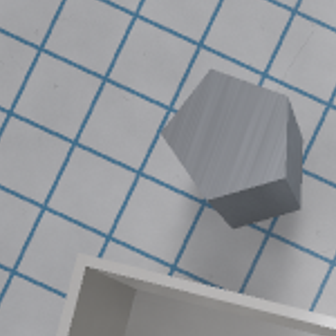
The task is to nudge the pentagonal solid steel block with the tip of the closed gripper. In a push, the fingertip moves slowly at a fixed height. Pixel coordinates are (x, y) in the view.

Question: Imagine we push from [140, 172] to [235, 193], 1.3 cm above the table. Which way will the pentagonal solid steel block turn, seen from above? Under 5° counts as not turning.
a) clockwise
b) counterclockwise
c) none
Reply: b
